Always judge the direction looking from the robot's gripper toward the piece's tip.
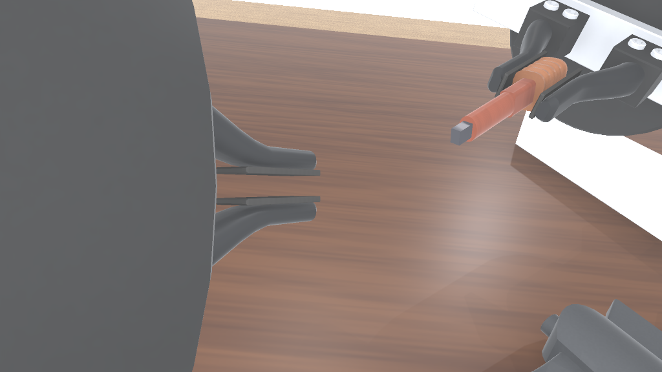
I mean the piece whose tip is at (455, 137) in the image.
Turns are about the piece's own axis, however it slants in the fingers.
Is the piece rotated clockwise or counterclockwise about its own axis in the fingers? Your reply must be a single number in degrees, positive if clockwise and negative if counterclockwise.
16

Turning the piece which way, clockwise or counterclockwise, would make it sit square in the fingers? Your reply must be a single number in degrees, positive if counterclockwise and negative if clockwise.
16
